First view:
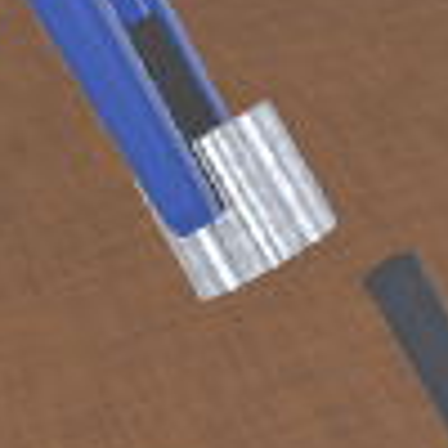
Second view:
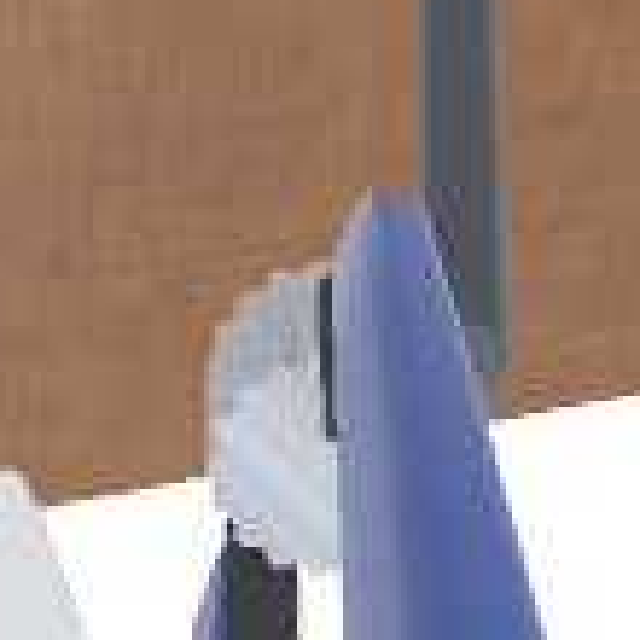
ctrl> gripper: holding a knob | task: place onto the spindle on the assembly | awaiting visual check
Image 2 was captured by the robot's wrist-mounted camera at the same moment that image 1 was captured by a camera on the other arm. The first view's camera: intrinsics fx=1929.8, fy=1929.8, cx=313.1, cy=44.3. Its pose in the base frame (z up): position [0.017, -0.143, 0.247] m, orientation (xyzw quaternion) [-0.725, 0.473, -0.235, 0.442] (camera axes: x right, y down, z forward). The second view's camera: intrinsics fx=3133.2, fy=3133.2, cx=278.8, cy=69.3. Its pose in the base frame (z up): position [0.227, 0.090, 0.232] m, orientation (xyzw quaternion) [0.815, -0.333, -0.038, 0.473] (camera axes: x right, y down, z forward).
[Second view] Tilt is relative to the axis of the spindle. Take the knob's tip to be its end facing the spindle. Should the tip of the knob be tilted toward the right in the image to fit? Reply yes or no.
yes

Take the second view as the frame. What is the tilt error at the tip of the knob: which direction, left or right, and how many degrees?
Left, 3°

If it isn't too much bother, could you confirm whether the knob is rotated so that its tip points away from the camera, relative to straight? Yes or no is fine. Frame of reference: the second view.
Yes

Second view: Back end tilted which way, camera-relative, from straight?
Toward the camera.

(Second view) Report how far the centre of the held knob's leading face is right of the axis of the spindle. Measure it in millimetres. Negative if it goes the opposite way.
-9

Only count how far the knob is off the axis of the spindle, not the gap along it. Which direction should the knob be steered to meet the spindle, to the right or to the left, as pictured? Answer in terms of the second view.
It should be steered to the right.

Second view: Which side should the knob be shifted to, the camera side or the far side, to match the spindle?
The far side, 4 mm.

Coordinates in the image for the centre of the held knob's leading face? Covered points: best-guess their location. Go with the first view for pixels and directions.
[269, 260]

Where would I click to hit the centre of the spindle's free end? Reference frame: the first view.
[389, 269]

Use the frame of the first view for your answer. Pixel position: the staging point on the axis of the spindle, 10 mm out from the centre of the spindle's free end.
[339, 183]

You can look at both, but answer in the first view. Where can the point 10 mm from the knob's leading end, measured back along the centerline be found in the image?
[217, 169]

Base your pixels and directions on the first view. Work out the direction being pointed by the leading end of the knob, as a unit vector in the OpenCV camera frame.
[0.49, 0.87, 0.01]

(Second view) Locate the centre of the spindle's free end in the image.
[463, 356]

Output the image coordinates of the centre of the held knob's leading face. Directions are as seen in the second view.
[325, 369]

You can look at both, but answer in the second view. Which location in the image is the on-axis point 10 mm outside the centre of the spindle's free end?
[465, 458]

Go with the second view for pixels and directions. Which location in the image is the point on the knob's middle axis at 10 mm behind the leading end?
[330, 441]

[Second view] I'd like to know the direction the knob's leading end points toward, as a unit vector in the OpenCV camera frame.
[-0.01, -0.35, 0.94]

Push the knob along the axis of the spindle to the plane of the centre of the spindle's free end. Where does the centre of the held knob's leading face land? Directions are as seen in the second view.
[328, 308]

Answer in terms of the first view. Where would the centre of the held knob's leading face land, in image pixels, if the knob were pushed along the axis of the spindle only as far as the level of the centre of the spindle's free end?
[299, 312]

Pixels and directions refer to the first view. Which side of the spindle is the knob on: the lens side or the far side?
the far side

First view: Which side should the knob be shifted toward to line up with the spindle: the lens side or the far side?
the lens side
